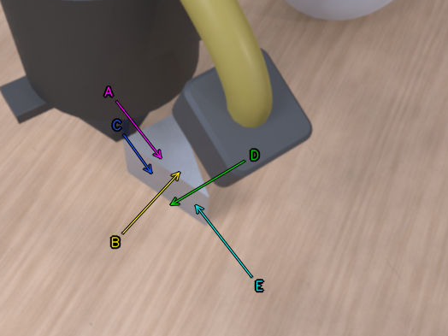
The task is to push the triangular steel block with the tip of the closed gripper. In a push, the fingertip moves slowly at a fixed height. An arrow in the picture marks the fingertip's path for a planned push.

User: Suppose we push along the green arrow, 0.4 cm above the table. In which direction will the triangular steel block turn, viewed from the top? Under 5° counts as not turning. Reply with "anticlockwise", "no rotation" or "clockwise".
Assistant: clockwise
